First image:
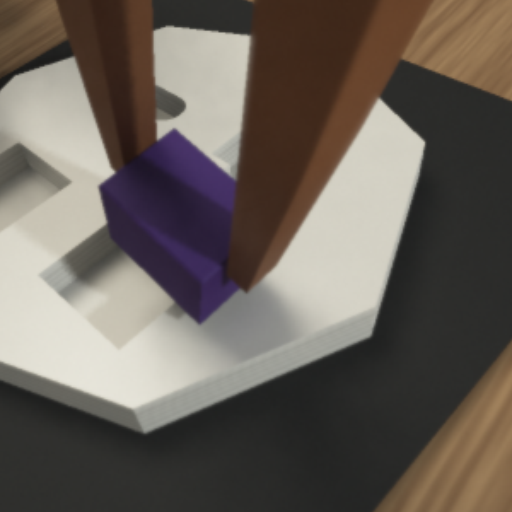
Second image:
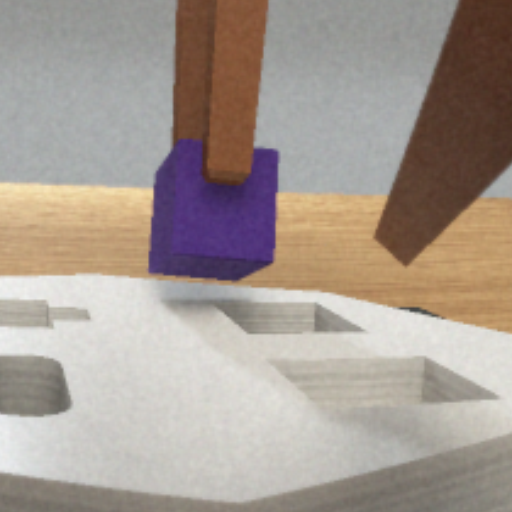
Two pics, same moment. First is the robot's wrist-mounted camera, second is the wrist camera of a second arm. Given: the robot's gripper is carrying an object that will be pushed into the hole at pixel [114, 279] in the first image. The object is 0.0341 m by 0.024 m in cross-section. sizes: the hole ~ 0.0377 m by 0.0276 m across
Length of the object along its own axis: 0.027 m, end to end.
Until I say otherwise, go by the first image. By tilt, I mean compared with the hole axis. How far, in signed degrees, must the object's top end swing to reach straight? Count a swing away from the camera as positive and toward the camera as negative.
+16°
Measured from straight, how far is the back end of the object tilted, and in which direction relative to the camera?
16°, toward the camera
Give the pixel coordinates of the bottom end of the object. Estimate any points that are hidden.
(187, 252)
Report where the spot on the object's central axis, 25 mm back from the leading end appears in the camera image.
(187, 205)
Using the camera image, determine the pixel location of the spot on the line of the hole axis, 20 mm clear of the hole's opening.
(96, 232)
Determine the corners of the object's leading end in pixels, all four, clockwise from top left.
(114, 239), (176, 189), (261, 266), (199, 323)
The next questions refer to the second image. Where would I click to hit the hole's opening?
(284, 316)
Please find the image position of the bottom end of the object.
(207, 269)
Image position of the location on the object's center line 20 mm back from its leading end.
(211, 189)
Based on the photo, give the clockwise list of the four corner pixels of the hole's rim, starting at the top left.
(209, 301), (315, 302), (369, 332), (247, 333)
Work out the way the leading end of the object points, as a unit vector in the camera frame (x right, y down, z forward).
[-0.05, 0.96, -0.29]
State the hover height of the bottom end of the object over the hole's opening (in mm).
8.7 mm
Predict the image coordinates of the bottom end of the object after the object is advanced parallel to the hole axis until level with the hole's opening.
(205, 304)
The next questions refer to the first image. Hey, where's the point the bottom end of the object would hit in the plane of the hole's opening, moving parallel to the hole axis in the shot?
(191, 272)
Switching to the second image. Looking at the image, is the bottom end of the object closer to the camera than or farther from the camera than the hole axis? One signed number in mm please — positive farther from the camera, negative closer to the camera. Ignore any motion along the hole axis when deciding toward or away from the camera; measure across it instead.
10.5
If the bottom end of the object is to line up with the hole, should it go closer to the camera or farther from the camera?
closer
